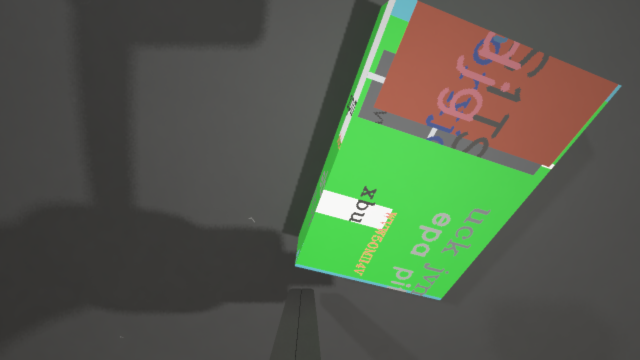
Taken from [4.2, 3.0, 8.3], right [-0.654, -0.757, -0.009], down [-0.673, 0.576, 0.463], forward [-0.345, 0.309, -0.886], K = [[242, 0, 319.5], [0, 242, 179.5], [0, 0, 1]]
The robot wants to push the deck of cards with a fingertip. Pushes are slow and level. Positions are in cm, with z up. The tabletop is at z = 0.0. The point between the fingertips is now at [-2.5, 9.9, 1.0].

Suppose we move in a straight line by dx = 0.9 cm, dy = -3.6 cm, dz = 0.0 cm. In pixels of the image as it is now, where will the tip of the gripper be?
[354, 241]

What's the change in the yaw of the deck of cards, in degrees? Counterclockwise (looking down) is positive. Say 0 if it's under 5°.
0

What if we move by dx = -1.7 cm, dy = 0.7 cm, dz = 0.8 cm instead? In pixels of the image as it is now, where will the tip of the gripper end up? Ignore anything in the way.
[315, 333]
